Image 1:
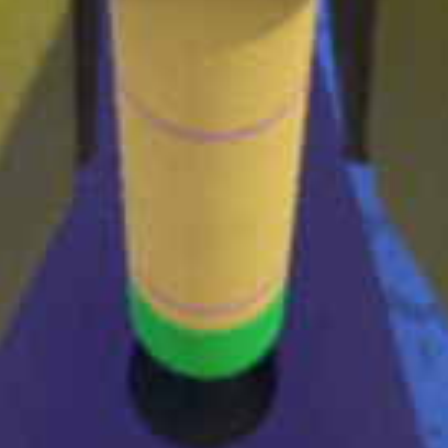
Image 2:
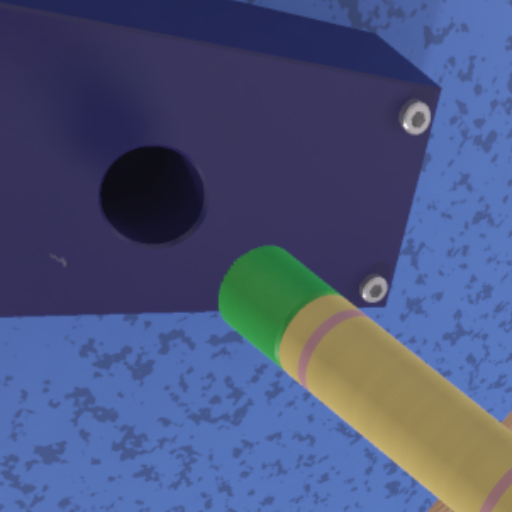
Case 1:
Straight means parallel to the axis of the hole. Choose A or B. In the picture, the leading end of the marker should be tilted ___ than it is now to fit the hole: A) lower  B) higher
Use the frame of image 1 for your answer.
B
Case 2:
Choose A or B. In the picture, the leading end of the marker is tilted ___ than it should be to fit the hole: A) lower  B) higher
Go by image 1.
A
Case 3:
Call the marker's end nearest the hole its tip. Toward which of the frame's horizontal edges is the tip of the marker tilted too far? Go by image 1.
Toward the bottom edge
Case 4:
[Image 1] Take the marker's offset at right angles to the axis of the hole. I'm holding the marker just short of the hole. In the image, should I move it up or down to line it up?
down
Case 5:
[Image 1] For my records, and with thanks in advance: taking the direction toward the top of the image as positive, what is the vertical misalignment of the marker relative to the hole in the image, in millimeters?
+4 mm
